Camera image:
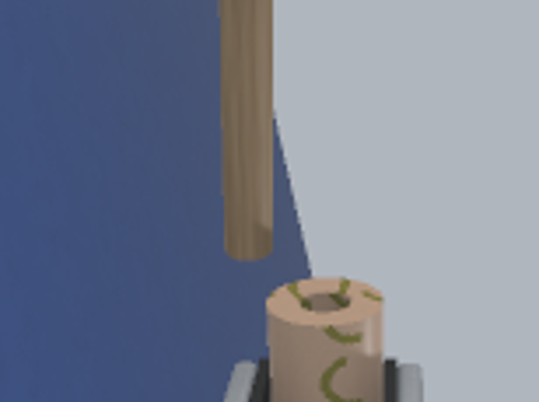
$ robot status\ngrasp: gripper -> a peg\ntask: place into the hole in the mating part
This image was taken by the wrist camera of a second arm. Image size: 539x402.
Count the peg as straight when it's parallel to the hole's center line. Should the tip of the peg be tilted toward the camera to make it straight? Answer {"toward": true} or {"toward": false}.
{"toward": true}
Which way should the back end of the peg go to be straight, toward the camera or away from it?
Away from the camera, by 7°.
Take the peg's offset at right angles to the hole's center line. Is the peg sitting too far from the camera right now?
Yes
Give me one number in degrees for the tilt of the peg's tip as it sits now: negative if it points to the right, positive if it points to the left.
+2°
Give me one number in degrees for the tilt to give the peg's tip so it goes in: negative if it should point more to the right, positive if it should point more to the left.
-2°
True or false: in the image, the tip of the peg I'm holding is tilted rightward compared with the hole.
False
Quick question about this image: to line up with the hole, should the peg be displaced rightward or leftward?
It should be displaced rightward.
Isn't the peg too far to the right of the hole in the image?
No
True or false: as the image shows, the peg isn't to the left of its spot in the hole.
False
